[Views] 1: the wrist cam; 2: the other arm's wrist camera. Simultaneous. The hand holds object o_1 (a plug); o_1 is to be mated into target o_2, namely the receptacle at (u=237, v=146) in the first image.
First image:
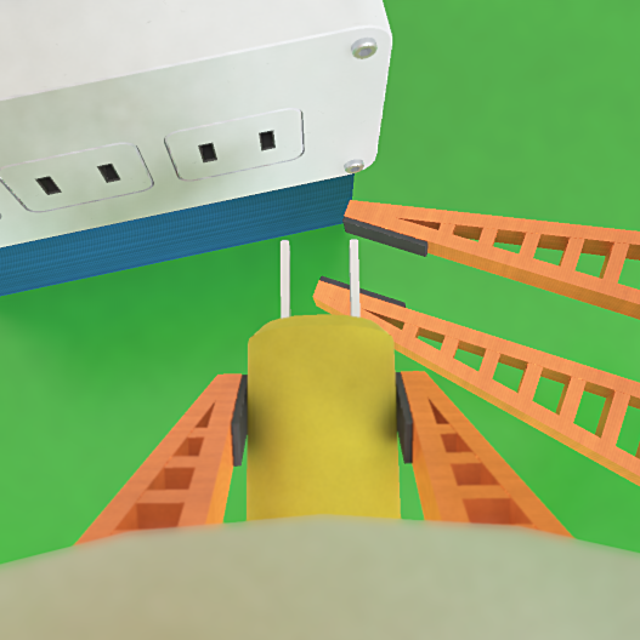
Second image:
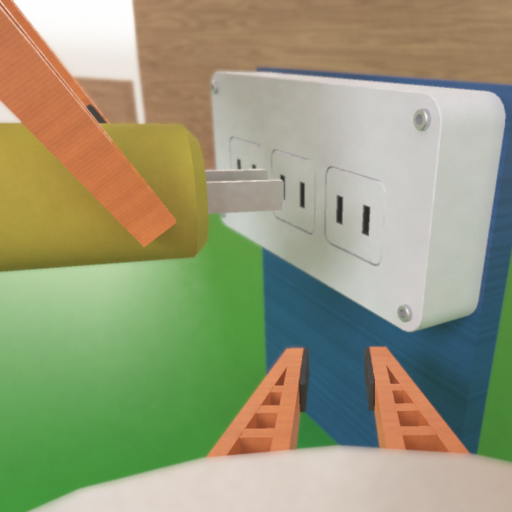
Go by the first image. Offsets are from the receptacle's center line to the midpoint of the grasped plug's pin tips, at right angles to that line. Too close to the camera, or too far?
Too close.

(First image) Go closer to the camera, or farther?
Farther.

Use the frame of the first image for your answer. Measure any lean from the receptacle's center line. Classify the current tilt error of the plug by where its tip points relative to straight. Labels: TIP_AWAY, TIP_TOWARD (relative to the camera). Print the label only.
TIP_AWAY

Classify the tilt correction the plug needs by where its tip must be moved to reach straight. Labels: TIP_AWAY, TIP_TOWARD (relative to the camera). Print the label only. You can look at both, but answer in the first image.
TIP_TOWARD

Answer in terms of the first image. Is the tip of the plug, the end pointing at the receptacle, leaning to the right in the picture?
Yes

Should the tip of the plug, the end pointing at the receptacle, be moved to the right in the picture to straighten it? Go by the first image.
No

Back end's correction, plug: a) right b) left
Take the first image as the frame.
a

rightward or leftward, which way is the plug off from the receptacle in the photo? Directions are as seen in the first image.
rightward

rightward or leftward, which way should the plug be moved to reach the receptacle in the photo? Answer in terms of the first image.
leftward

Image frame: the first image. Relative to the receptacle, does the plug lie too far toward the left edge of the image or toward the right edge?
It lies too far toward the right edge.
